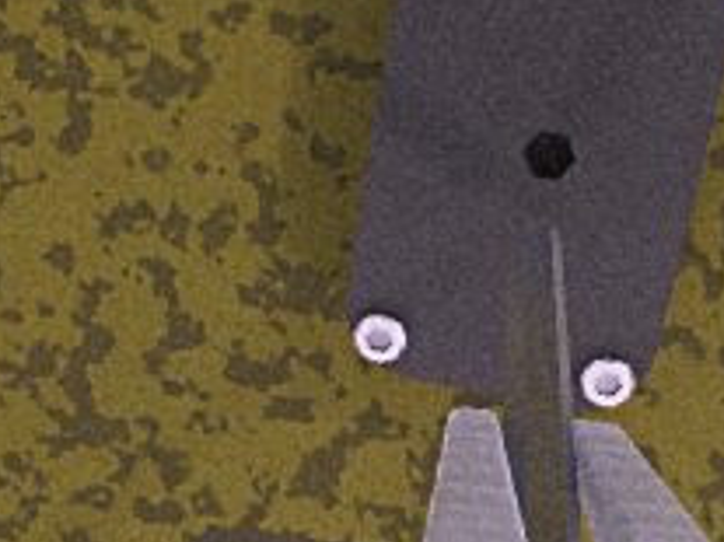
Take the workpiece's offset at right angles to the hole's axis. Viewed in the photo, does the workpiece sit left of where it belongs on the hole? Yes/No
Yes
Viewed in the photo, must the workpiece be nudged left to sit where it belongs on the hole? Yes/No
No
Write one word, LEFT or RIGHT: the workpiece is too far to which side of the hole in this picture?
LEFT
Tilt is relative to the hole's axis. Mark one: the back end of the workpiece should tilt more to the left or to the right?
left
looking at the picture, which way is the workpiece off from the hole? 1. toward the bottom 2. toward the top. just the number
1
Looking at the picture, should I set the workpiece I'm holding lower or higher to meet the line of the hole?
higher
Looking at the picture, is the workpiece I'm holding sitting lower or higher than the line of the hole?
lower
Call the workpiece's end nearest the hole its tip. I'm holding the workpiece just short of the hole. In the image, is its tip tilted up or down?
Up
